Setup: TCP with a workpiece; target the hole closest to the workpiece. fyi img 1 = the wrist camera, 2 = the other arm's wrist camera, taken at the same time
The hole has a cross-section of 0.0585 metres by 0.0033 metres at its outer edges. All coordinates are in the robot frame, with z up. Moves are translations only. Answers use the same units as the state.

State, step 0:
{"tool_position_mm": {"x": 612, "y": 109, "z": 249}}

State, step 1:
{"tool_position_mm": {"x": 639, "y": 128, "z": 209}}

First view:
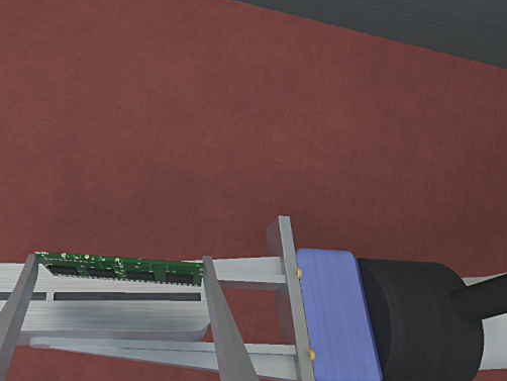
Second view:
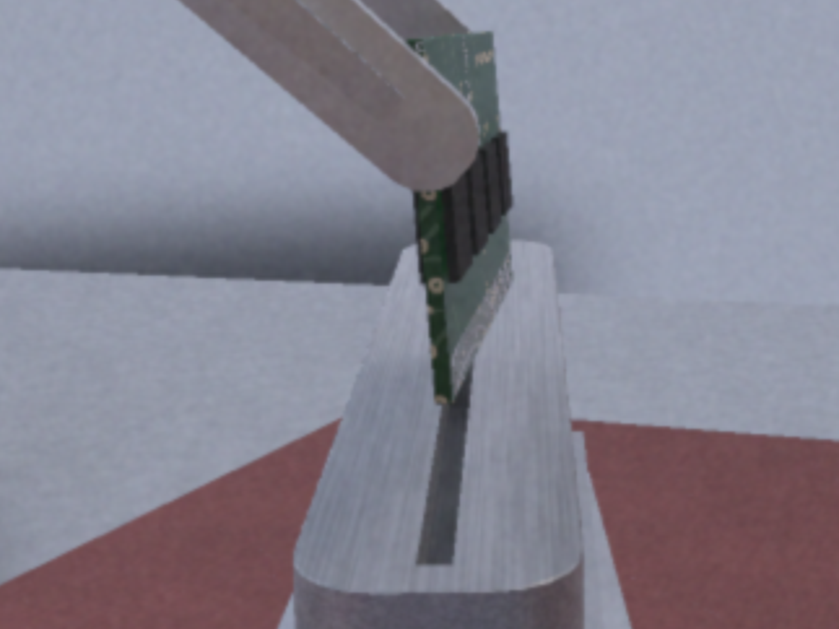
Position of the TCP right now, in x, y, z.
{"x": 639, "y": 128, "z": 209}
